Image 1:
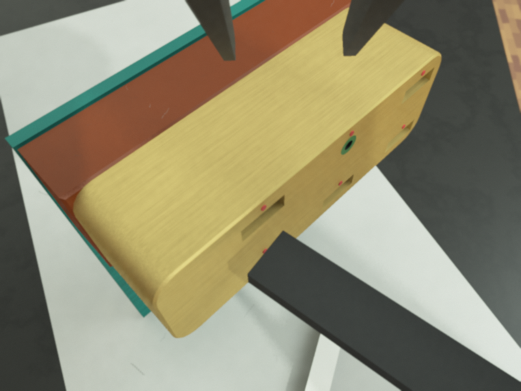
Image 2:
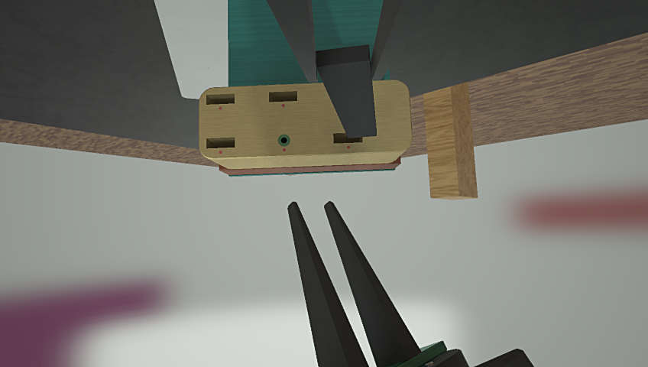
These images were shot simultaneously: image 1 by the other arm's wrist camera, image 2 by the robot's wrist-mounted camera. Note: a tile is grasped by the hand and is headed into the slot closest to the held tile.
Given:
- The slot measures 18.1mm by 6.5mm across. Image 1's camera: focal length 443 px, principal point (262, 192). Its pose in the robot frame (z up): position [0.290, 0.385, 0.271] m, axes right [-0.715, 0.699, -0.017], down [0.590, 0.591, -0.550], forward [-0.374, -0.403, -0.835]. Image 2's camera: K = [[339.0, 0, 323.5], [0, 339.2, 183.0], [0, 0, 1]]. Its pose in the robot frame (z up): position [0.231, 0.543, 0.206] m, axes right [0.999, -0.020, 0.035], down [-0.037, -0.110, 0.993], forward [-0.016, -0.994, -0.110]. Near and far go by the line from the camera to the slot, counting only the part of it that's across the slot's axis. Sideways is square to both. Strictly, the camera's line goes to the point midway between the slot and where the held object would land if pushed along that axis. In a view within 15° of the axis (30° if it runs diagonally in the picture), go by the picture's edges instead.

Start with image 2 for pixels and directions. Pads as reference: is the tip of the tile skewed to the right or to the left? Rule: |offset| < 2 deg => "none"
Right

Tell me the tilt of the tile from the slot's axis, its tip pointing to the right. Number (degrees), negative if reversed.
9

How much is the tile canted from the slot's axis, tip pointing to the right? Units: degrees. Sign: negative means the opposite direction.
9

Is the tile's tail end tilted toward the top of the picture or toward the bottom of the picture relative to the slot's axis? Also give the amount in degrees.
0 deg

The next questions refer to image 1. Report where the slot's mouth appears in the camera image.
(263, 218)

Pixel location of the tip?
(265, 255)

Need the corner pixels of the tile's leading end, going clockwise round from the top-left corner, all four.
(282, 229), (282, 238), (247, 282), (246, 274)

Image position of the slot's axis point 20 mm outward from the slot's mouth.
(312, 261)

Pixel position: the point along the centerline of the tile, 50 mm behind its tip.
(426, 363)

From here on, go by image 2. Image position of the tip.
(362, 132)

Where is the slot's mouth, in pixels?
(347, 137)

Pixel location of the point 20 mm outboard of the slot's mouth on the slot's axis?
(349, 129)

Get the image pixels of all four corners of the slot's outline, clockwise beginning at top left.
(333, 133), (362, 132), (362, 142), (333, 143)

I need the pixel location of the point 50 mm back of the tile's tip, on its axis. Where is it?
(355, 105)

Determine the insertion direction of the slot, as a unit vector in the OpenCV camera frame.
[0.02, 0.11, 0.99]

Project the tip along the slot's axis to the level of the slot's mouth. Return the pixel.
(360, 136)

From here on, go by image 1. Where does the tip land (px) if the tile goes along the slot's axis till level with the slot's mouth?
(243, 235)
